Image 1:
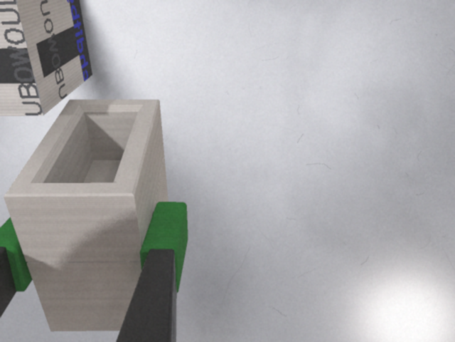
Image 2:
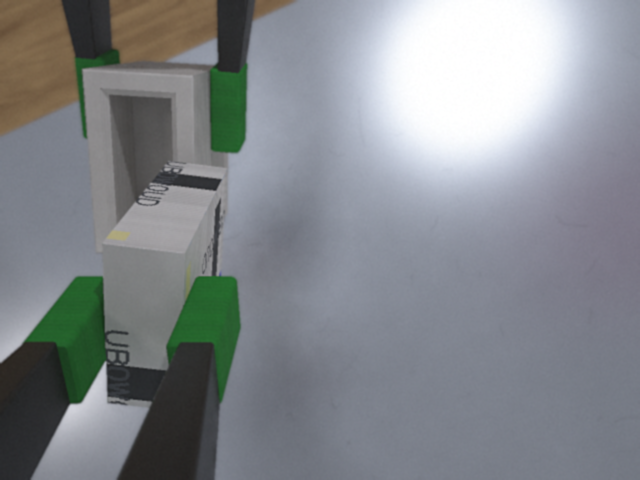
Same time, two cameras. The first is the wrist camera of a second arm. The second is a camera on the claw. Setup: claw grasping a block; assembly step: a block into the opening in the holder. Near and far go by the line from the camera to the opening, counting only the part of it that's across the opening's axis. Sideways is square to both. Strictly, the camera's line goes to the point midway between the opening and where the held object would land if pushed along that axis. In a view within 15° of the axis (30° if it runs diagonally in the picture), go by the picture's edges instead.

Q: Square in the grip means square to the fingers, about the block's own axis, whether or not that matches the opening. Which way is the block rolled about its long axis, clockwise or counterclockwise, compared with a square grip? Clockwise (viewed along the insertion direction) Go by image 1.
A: Clockwise

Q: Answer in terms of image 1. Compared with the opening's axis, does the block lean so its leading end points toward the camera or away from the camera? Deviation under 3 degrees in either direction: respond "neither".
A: Toward

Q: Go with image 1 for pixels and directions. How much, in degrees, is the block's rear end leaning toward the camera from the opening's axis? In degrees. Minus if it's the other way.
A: -6.2

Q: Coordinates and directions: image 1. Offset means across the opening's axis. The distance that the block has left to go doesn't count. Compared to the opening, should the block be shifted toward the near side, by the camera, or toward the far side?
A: Toward the near side, 14.7 mm.

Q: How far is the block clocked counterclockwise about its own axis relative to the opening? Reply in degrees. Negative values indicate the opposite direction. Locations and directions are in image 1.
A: -4.3
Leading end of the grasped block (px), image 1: [45, 93]
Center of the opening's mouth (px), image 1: [95, 138]
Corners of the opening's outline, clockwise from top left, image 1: [83, 107], [137, 107], [111, 178], [40, 178]
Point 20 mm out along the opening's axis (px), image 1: [77, 43]
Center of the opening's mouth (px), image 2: [141, 169]
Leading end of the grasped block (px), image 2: [195, 230]
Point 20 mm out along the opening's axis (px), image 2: [105, 193]
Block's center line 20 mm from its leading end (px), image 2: [172, 275]
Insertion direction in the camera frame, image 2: [0.05, -0.33, 0.94]
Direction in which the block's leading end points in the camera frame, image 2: [0.02, -0.42, 0.91]
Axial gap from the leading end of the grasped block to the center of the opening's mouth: 5.4 mm
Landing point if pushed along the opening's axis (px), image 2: [201, 222]
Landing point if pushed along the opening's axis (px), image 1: [51, 114]

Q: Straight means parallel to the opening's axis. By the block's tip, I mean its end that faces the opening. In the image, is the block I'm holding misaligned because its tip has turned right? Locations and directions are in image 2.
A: No
